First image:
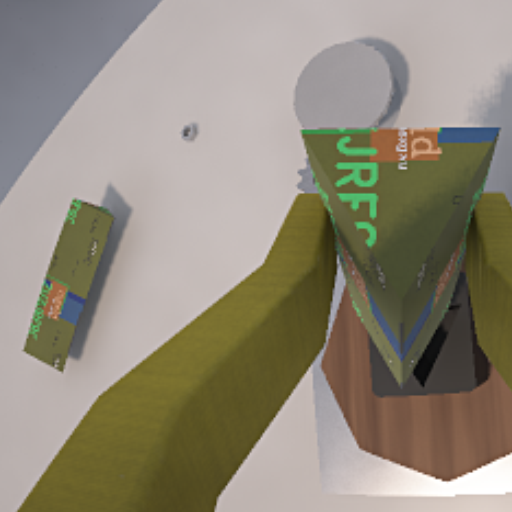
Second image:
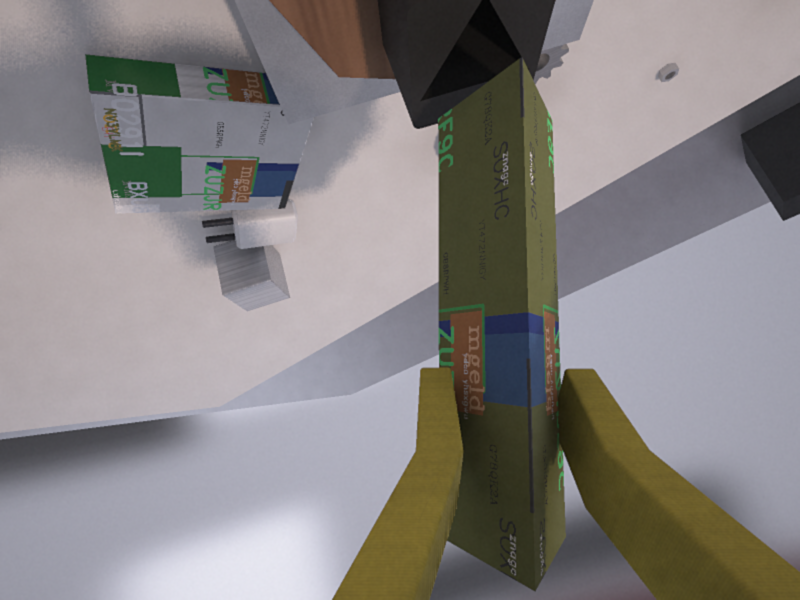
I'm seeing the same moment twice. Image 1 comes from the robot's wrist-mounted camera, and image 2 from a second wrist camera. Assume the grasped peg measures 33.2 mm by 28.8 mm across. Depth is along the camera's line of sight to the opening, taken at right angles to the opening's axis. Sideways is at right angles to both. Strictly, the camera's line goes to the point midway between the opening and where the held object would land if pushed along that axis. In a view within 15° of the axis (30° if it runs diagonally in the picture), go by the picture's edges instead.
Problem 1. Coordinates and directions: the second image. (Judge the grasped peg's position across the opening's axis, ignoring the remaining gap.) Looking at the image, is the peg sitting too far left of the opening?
No
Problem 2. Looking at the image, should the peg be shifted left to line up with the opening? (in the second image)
Yes
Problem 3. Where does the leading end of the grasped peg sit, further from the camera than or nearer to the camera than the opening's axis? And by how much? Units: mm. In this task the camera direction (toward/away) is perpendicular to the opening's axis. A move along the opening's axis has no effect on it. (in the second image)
Further, 2 mm
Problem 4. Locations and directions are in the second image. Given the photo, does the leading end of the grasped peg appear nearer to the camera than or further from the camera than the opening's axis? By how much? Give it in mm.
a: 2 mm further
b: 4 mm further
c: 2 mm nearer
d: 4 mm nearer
a
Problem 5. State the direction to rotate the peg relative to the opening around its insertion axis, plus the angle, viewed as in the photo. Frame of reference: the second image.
counterclockwise, 3°
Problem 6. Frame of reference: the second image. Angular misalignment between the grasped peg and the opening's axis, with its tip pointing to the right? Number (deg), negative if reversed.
21
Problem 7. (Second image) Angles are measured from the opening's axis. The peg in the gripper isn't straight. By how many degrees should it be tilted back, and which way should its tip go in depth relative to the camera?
4°, tip away from the camera
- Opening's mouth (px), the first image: [418, 335]
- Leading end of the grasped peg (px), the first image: [401, 334]
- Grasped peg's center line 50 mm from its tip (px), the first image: [401, 295]
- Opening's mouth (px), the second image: [477, 59]
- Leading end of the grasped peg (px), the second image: [502, 101]
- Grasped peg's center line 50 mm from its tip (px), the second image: [506, 284]
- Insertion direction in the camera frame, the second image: [-0.29, -0.91, 0.31]
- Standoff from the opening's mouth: 15 mm
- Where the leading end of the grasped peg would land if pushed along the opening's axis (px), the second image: [483, 59]
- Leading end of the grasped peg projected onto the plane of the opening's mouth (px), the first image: [413, 333]
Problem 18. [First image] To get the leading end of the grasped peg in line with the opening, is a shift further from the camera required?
No
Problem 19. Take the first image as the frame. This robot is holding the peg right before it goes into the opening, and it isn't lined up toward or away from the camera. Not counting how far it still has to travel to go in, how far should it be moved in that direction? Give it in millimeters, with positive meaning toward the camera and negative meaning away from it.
+2 mm
